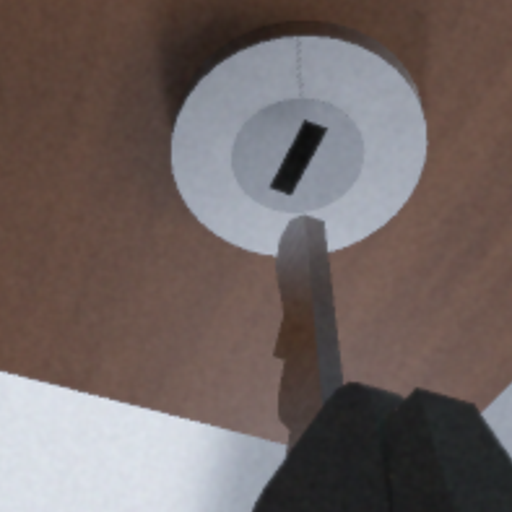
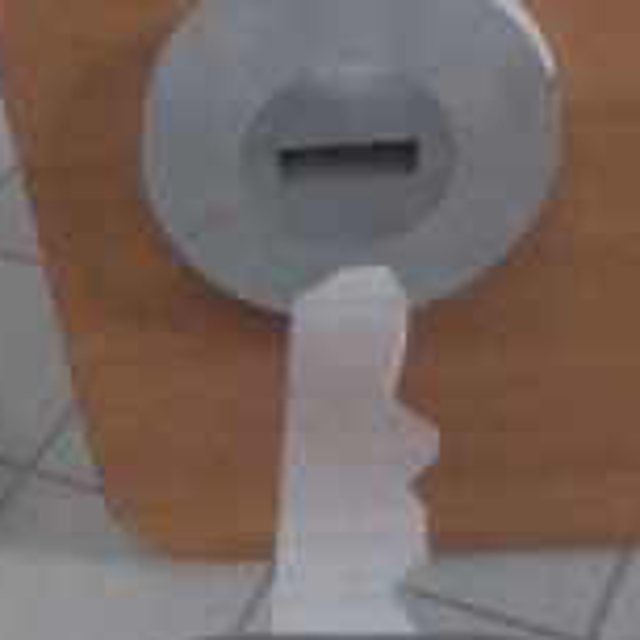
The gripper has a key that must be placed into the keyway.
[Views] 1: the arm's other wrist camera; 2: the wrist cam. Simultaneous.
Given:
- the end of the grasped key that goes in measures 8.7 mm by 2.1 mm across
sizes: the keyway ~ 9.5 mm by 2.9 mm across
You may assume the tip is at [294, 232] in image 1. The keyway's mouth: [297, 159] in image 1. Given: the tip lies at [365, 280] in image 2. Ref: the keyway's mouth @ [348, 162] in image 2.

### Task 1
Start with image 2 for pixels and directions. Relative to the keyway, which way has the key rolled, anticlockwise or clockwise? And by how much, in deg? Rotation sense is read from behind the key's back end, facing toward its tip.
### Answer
0°
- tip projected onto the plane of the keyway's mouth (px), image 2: [361, 166]
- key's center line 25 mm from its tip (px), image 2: [360, 593]
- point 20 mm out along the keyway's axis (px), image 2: [354, 364]
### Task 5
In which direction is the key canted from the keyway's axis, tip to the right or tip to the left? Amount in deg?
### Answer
right, 2°
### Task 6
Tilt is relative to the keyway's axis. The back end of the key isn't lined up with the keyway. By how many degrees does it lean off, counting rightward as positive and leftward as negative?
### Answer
-2°
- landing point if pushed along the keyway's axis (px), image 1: [290, 164]
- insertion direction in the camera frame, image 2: [0.06, -0.79, 0.60]
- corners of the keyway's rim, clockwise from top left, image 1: [304, 119], [328, 128], [291, 195], [268, 187]
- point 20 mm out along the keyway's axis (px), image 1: [304, 281]
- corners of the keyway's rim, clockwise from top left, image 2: [276, 149], [419, 138], [418, 174], [279, 184]
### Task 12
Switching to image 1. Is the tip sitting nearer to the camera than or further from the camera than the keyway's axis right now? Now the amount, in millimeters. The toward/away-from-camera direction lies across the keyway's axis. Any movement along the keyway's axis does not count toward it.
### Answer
further, 1 mm
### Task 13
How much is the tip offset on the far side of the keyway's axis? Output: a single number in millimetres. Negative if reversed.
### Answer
1
